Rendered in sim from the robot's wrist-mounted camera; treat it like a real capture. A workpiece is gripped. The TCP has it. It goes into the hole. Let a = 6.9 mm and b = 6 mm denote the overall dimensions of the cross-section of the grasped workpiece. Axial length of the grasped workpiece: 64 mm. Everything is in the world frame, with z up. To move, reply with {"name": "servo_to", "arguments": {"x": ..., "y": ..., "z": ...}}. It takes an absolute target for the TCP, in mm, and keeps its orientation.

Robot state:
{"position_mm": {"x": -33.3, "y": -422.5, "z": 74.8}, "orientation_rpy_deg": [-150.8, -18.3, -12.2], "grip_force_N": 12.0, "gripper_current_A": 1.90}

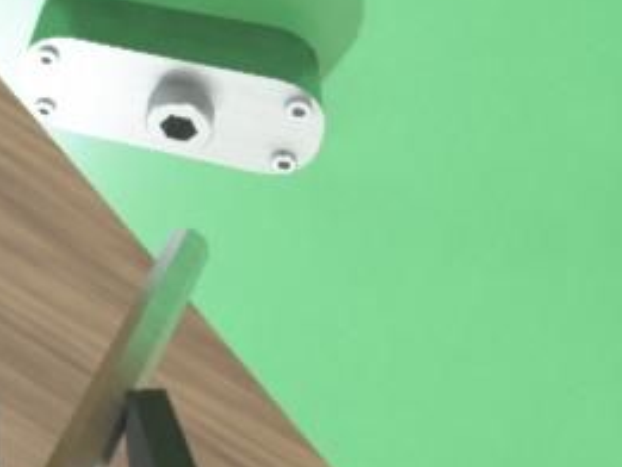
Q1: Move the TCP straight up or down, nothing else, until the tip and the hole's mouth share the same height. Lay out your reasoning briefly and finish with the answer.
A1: Now at {"x": -33.3, "y": -422.5, "z": 74.8}
Move by {"x": 0.0, "y": 0.0, "z": -21.5}
x: -33.3 + 0.0 = -33.3
y: -422.5 + 0.0 = -422.5
z: 74.8 - 21.5 = 53.3
Answer: {"name": "servo_to", "arguments": {"x": -33.3, "y": -422.5, "z": 53.3}}
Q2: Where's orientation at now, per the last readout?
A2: [-150.8, -18.3, -12.2]
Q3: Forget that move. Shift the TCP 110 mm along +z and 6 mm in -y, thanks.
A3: {"name": "servo_to", "arguments": {"x": -33.3, "y": -428.5, "z": 184.8}}
